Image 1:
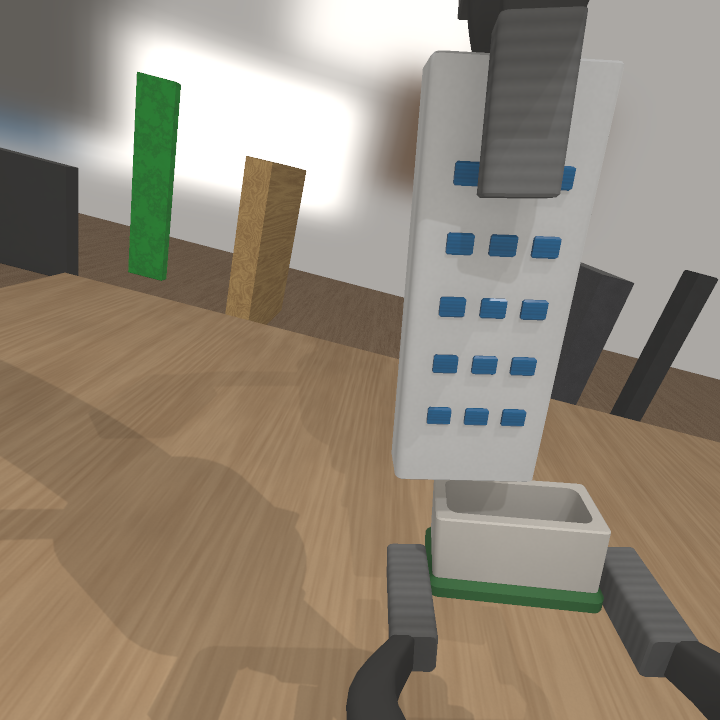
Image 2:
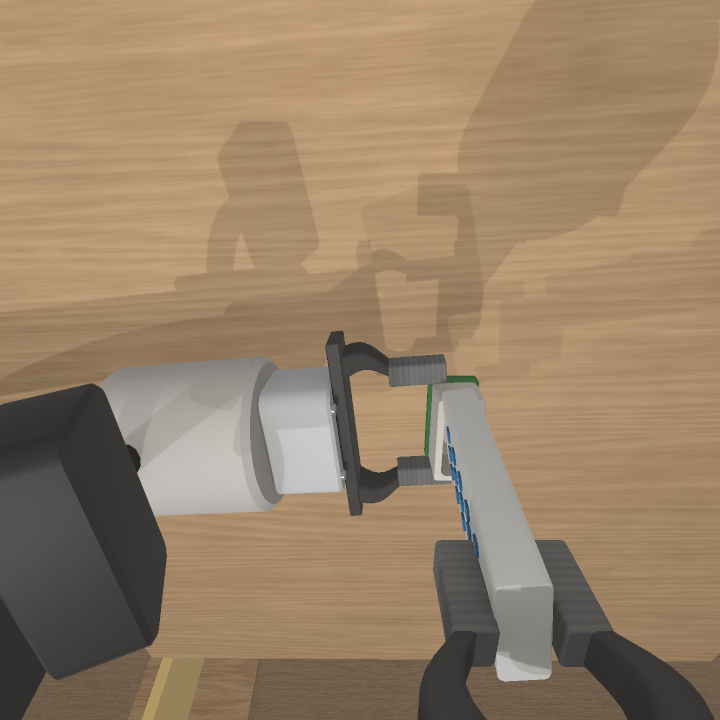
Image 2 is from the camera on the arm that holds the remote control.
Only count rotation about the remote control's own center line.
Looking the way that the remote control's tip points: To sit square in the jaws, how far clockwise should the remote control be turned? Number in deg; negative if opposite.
9
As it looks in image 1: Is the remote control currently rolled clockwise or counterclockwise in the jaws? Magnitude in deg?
Counterclockwise, 9°
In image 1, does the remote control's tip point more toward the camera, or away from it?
Away
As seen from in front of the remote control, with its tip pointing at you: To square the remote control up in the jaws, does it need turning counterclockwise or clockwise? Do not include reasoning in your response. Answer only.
Counterclockwise
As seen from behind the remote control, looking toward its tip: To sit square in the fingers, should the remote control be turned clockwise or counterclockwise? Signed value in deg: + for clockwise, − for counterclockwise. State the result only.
9
